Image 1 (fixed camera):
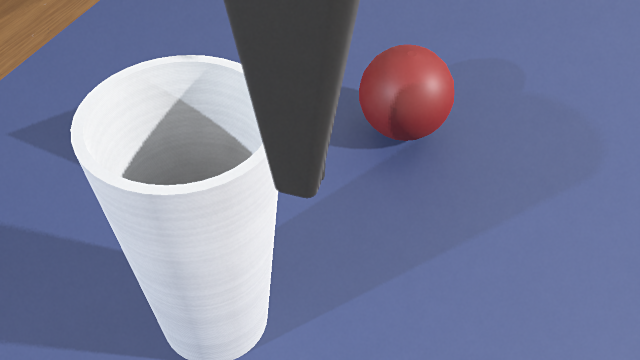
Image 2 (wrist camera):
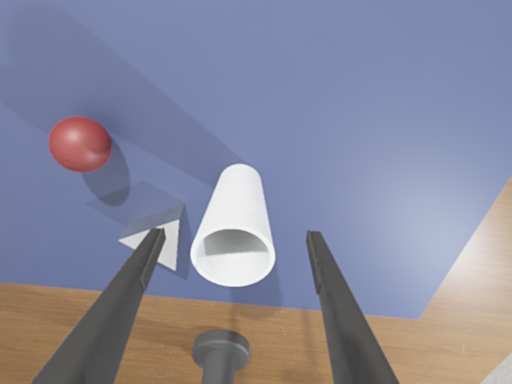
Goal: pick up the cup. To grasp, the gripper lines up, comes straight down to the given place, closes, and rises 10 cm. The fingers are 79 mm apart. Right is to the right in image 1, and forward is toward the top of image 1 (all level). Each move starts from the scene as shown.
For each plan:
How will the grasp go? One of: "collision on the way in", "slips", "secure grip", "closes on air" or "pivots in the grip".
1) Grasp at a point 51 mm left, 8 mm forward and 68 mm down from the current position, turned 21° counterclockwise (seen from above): collision on the way in
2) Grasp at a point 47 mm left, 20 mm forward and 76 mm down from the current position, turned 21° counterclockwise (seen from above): secure grip
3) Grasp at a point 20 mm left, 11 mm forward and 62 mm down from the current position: slips
